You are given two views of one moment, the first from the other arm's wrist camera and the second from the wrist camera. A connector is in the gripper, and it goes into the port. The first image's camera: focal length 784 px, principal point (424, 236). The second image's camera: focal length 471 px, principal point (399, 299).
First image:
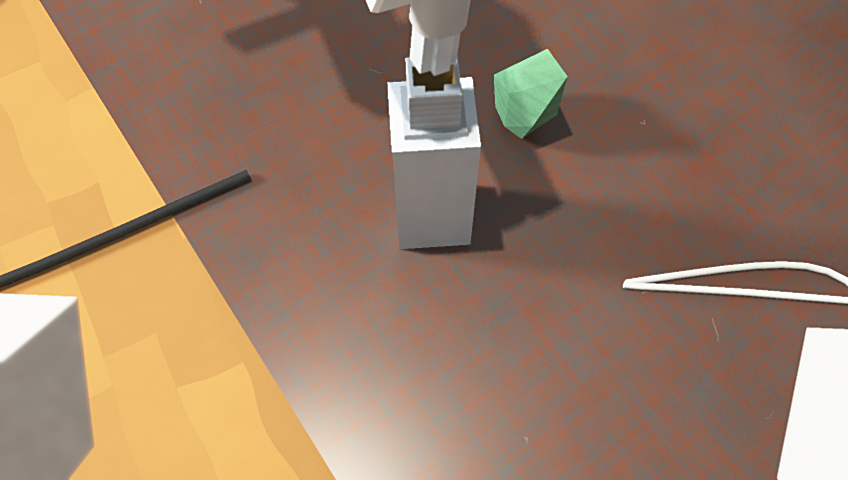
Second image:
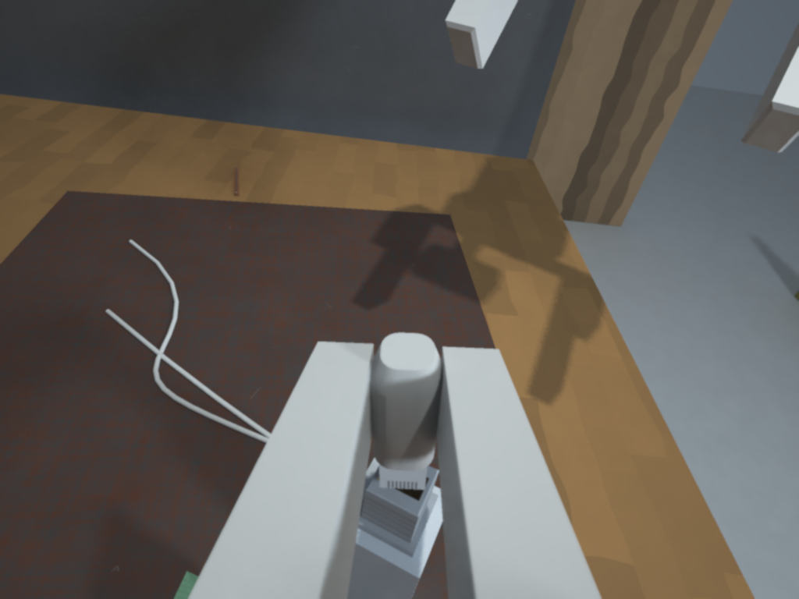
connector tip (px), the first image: (432, 60)
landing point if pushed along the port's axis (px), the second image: (400, 485)
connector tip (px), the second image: (402, 477)

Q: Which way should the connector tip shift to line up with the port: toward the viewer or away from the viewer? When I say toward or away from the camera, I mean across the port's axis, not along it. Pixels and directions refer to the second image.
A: away

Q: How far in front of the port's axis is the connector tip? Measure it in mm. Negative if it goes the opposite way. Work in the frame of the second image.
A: +1.9
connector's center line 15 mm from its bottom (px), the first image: (437, 21)
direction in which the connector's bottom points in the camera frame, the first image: [-0.08, 0.52, 0.85]

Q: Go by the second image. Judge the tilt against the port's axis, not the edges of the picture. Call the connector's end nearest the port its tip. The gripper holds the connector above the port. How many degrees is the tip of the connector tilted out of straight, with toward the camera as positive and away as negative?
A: -3°
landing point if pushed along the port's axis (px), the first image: (432, 70)
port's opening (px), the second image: (403, 479)
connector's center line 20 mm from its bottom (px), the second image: (404, 434)

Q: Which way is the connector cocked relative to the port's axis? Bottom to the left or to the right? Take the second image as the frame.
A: right
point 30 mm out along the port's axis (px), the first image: (434, 0)
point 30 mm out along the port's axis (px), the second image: (420, 411)
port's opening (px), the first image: (433, 75)

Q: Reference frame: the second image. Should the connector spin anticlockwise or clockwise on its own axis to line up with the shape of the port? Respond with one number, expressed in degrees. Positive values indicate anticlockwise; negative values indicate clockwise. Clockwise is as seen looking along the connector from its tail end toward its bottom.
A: -23

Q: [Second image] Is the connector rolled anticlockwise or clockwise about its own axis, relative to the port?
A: anticlockwise
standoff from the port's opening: 4.1 mm
